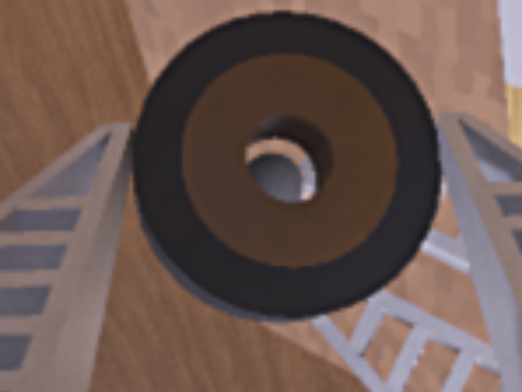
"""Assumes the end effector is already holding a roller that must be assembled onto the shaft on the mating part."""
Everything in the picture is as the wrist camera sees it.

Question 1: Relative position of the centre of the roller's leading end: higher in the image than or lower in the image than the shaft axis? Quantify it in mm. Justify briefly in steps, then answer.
Leading end at (275, 178), shaft at (271, 184)
Gap along the axis ≈ 3.8 mm
Pushed straight on, it lands at (276, 183)
Its miss has a component of 0.6 px up in the image
Scale that way ≈ 7.18 px/mm
Offset = 0.6 / 7.18 = 0.1 mm
Answer: 0.1 mm higher
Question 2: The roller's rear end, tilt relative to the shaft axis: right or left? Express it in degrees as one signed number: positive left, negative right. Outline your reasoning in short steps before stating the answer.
Leading end at (275, 178)
10 mm back along its center line: (287, 162)
If it were straight, that would be at (273, 162)
The difference has a component of 13.8 px right
At about 8.11 px/mm, that's 13.8 / 8.11 = 1.7 mm
Its rear end leans asin(1.7 / 10) = 10° that way, so its leading end points left
Answer: -10
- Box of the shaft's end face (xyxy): [239, 152, 303, 216]
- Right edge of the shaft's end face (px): (303, 183)
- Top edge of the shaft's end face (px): (271, 152)
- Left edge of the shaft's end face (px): (238, 184)
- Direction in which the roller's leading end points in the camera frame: [-0.13, 0.30, 0.94]
